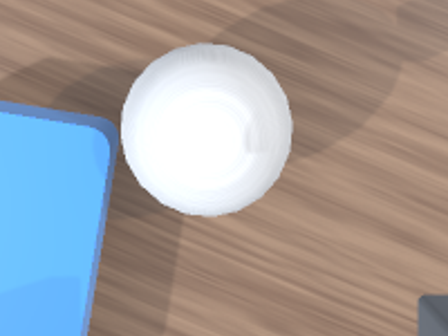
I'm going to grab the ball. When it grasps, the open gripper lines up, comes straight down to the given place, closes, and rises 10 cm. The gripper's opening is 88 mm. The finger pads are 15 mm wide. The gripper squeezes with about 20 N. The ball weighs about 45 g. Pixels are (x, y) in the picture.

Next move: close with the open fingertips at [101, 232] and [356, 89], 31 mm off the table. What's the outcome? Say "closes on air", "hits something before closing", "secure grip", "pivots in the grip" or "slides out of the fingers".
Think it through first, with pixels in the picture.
Way in: clear.
The fingers overlap it by 21 mm from their tips.
Width at the pads: 50 mm
Once gripped, the pads press on it about 15° from head-on.
Weight: about 45 g
Center of mass: [206, 128], 11 mm horizontally from the middle of where it's gripped
The pads can hold that.
Answer: secure grip
